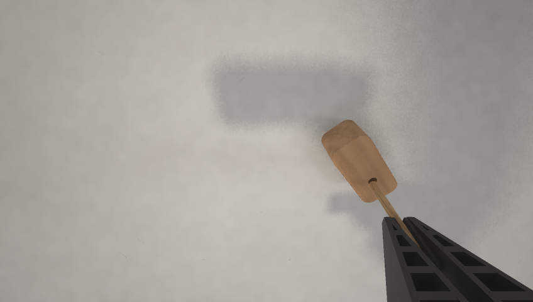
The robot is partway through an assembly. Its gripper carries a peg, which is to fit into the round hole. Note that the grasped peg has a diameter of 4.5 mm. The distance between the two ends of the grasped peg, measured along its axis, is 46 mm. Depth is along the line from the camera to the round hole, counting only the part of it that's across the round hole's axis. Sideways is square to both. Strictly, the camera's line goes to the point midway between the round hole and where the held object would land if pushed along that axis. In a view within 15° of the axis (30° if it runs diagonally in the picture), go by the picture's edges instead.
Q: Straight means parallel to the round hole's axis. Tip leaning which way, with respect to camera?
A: Away from the camera.
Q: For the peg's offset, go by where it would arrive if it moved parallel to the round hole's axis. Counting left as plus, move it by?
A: -1 mm
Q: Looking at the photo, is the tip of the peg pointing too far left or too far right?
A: It's pointing too far right.
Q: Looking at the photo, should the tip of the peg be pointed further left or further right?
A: It should be pointed further left.
